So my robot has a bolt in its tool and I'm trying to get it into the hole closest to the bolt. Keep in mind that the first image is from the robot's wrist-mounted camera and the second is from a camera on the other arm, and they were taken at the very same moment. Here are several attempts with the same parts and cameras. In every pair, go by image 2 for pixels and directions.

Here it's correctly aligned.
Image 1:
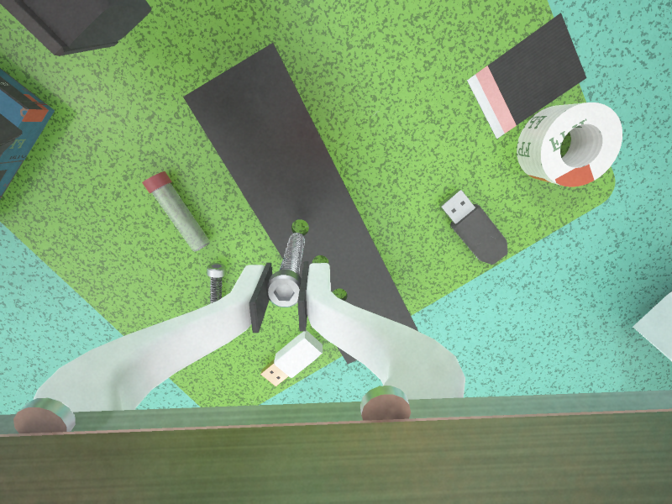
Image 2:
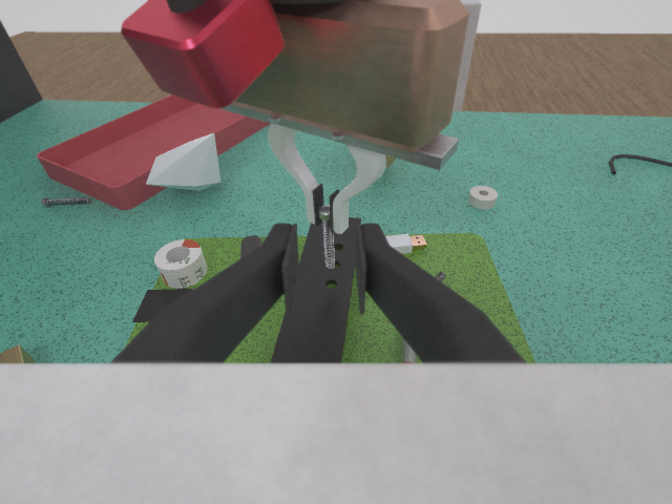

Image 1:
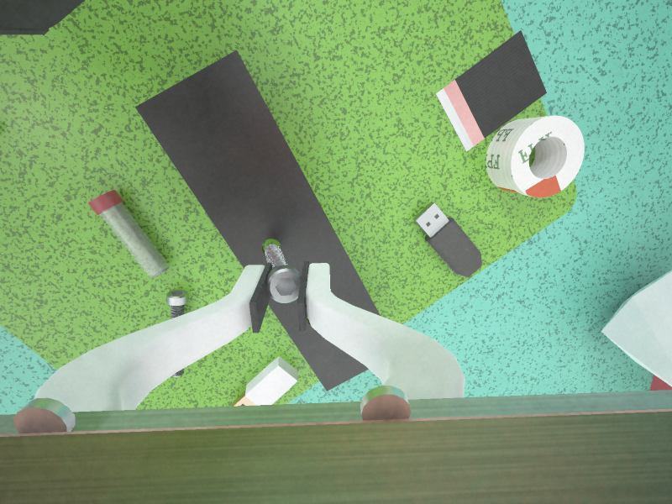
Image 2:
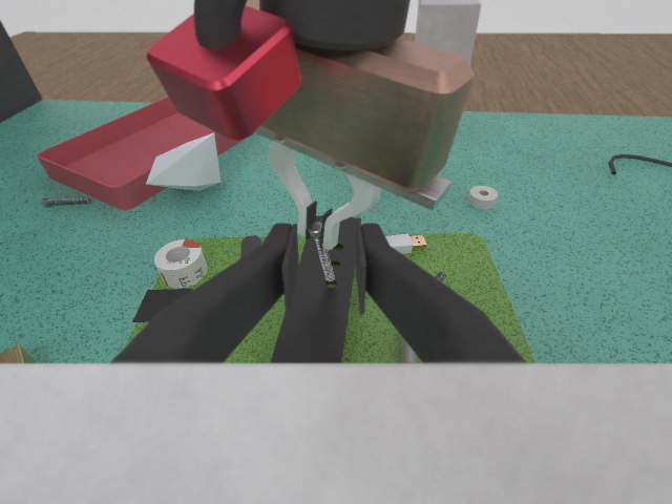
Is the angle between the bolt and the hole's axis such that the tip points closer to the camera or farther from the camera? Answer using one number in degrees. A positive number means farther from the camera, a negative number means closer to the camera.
0
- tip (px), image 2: [330, 278]
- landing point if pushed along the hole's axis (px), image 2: [330, 283]

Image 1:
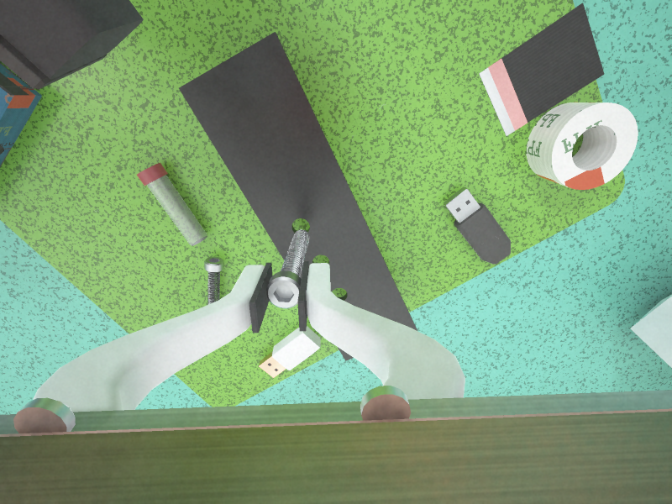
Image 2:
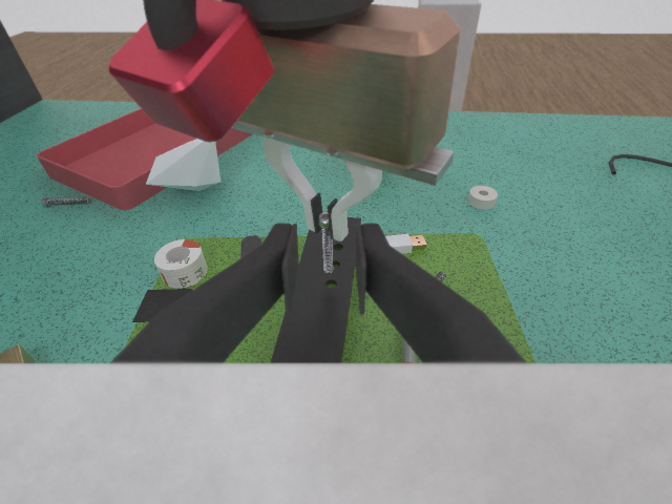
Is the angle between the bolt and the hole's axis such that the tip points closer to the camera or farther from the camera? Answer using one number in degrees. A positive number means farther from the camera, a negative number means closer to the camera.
3
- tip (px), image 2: [328, 270]
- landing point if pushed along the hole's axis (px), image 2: [329, 283]

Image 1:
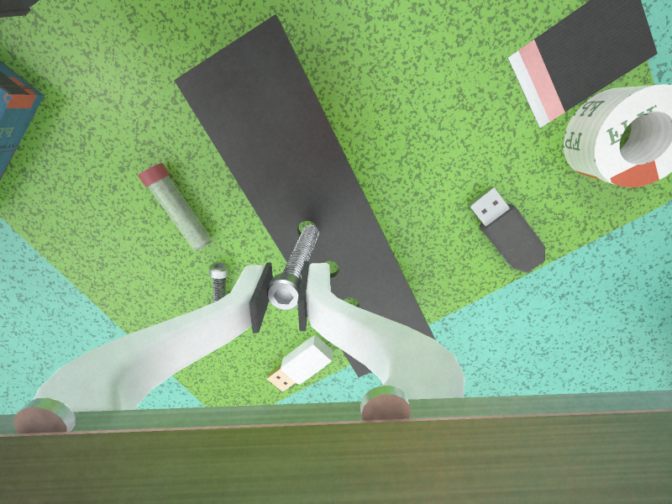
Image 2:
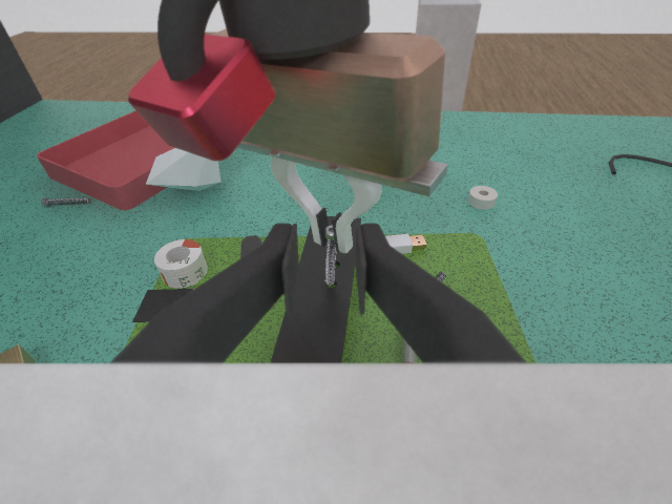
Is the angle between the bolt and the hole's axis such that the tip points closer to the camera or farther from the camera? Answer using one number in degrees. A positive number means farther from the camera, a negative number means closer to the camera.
0
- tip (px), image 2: [329, 282]
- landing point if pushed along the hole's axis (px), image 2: [329, 282]
